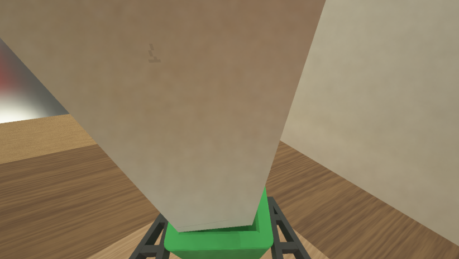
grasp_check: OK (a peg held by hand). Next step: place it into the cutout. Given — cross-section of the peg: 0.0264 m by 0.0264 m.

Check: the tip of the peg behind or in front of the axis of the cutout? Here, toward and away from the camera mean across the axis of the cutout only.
In front
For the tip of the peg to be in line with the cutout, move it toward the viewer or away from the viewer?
Away
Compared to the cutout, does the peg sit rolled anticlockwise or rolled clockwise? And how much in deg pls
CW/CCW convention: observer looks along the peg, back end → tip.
Anticlockwise, 4.1°
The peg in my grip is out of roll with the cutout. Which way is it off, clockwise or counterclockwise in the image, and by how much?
Counterclockwise, by 4.1°.
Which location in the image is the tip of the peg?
(215, 193)
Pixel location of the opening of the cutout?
(220, 194)
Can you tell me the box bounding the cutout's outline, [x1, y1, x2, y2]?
[181, 166, 256, 231]
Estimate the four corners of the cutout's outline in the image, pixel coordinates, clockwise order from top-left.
(192, 166), (250, 166), (256, 230), (181, 231)
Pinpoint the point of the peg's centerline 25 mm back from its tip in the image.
(209, 157)
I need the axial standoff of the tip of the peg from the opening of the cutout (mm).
5.7 mm
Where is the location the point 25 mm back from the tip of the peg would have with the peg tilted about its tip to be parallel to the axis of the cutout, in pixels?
(209, 157)
